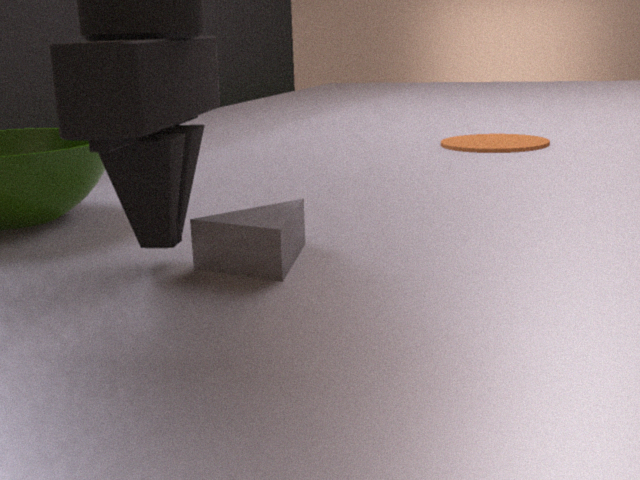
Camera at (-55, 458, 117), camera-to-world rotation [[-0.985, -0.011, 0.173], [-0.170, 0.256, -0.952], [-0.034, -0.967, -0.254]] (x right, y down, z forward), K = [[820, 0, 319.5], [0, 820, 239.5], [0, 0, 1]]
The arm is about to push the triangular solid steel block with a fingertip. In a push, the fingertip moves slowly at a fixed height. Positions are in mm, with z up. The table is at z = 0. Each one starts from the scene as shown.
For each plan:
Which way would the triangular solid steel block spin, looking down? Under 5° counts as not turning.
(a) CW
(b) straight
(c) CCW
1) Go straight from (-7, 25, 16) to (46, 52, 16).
c
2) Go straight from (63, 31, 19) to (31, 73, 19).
a
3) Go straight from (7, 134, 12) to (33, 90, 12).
b
